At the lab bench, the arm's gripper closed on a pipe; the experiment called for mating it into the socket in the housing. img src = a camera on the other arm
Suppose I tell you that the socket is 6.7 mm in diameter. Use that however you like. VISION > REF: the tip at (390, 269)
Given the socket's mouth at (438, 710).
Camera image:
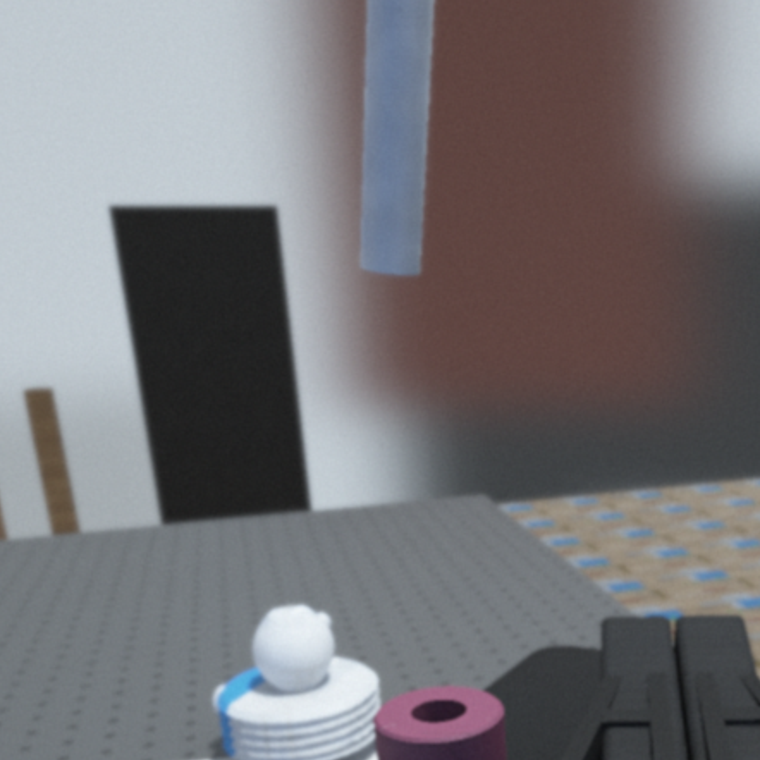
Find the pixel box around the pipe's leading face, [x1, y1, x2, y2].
[360, 264, 419, 275]

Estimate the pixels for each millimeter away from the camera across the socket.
3.4

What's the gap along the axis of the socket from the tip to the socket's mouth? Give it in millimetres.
50.4 mm

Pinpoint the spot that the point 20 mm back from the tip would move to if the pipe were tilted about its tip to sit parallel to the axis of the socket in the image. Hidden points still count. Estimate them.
(372, 49)

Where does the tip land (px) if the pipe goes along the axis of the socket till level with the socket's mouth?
(426, 717)

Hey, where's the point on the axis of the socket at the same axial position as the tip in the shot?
(405, 269)

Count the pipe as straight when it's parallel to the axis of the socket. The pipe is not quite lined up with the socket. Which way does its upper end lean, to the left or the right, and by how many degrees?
To the right, 7.1°

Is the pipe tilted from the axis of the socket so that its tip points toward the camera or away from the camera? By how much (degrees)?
away, 7.8°

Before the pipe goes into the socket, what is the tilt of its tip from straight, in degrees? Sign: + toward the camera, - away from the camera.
-7.8°

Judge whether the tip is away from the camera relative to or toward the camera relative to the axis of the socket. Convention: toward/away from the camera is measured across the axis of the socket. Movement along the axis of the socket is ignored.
toward

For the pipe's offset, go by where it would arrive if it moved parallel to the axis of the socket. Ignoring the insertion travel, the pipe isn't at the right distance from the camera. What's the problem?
It's too close to the camera.
